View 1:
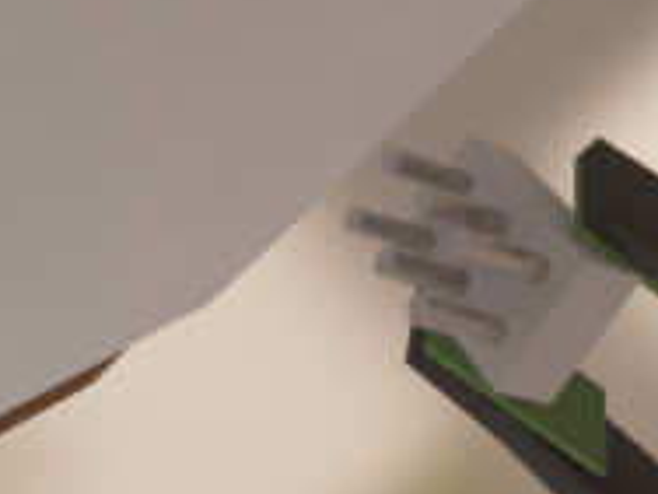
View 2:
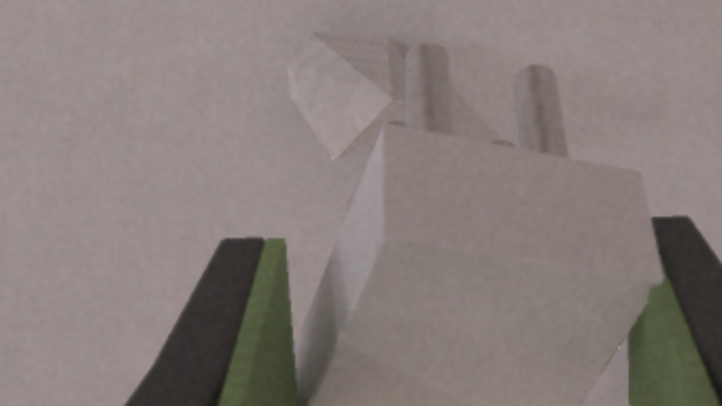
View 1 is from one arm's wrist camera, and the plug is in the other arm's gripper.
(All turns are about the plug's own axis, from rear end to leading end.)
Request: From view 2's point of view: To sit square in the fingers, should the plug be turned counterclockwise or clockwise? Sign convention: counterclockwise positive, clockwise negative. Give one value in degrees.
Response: 19
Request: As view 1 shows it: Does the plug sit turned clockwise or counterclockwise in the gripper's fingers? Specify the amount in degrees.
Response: counterclockwise, 19°
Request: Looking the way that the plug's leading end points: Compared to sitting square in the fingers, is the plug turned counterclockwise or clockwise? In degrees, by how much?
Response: clockwise, 19°
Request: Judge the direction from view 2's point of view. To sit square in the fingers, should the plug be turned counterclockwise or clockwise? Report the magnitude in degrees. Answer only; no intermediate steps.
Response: counterclockwise, 19°
